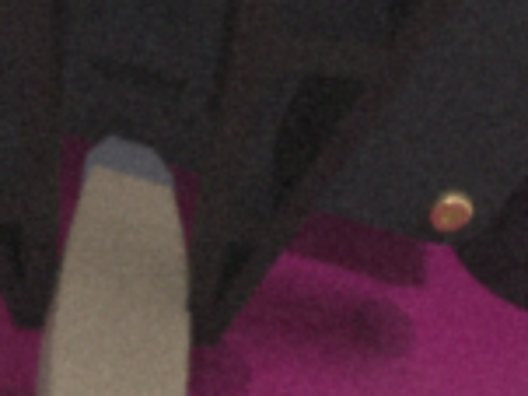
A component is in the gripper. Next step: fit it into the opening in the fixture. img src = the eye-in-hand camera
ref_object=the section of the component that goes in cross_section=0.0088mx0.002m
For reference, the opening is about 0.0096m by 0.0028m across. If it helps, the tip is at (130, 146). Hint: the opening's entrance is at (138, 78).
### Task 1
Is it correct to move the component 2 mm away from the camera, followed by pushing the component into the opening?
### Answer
No. That move goes the wrong way. Move the component 2 mm towards the camera. Then push it straight in.

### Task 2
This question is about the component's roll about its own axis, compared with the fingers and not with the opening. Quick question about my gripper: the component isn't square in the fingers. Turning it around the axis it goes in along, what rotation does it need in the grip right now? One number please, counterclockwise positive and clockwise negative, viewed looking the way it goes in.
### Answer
13°

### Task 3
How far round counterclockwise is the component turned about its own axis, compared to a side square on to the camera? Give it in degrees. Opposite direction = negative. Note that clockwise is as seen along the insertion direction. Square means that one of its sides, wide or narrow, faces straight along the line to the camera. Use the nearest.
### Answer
-14

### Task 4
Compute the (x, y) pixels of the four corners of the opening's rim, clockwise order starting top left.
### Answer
(96, 52), (187, 80), (177, 104), (88, 76)

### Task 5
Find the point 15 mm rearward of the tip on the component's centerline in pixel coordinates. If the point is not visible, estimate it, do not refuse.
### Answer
(121, 257)

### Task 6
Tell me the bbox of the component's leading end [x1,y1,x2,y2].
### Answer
[108, 136, 152, 157]

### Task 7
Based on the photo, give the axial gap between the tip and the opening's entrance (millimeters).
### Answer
8

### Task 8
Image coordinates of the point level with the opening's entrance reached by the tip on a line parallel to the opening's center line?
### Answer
(135, 92)
